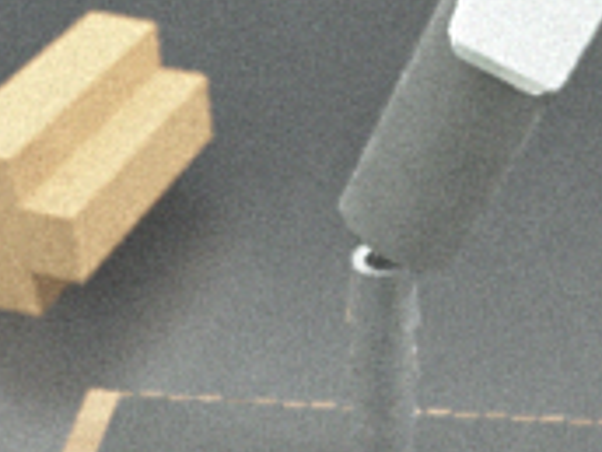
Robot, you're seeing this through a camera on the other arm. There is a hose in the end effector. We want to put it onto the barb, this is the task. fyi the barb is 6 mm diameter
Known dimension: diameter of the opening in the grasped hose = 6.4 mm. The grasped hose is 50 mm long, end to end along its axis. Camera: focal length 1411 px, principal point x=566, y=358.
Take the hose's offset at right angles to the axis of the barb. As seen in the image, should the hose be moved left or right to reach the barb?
Left
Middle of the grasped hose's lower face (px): x=399, y=229
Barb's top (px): x=382, y=259
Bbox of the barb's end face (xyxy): [352, 242, 412, 276]
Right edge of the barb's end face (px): x=412, y=259
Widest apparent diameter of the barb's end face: 59 px
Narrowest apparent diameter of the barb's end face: 34 px
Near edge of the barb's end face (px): x=382, y=276
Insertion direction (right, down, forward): [-0.07, 0.78, 0.62]
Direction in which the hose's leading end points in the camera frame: [-0.47, 0.70, 0.53]
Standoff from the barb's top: 3.0 mm
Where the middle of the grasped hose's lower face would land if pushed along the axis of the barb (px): x=399, y=260
